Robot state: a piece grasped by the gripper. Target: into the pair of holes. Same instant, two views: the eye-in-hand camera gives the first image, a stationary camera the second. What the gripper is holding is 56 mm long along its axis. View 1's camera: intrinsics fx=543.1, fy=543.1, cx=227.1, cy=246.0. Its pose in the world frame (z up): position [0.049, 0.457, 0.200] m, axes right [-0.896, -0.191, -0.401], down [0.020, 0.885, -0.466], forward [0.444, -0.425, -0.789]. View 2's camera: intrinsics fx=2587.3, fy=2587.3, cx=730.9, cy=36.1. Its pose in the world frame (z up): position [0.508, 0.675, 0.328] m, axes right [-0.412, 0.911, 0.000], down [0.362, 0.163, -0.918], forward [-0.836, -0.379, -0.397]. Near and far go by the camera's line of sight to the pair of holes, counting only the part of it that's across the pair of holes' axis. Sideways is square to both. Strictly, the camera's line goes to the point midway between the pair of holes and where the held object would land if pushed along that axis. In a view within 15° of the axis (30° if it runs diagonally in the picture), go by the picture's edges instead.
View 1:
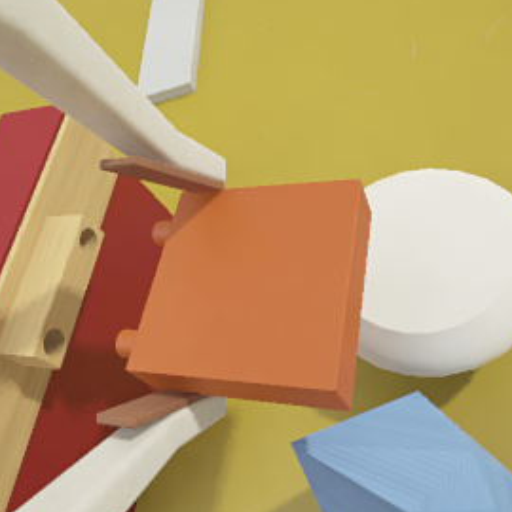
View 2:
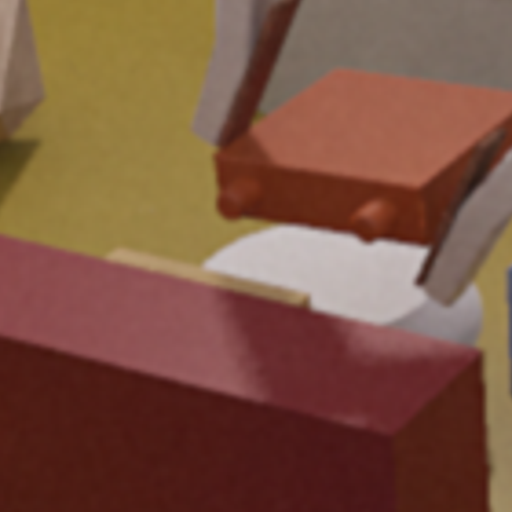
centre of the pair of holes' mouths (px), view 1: (72, 289)
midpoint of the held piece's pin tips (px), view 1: (141, 285)
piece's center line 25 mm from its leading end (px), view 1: (228, 287)
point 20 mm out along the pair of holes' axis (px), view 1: (129, 290)
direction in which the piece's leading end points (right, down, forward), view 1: [-0.90, 0.02, 0.44]
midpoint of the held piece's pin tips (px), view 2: (294, 218)
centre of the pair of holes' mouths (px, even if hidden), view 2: (216, 296)
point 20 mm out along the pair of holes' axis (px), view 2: (276, 250)
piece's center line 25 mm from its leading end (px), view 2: (362, 167)
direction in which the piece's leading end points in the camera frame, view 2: [-0.41, 0.36, -0.84]
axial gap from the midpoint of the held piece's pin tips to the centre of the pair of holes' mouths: 26.5 mm
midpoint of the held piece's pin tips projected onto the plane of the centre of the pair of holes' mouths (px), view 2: (216, 278)
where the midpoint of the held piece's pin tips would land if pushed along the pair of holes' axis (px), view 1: (63, 284)
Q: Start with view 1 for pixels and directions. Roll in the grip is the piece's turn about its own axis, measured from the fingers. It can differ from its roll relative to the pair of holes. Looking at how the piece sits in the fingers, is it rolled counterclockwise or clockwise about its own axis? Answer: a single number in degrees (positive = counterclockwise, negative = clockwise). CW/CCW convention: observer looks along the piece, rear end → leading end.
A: -28.8
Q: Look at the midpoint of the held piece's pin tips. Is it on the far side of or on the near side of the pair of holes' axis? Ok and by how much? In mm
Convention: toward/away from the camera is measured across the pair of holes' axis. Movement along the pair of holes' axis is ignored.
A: 3.6 mm to the near side
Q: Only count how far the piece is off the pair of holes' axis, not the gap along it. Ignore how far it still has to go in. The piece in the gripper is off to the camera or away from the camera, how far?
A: To the camera, 3.6 mm.
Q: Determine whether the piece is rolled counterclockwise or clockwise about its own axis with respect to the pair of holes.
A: clockwise
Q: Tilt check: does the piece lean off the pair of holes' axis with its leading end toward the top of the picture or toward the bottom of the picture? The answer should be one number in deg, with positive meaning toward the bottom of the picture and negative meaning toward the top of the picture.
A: 0.0
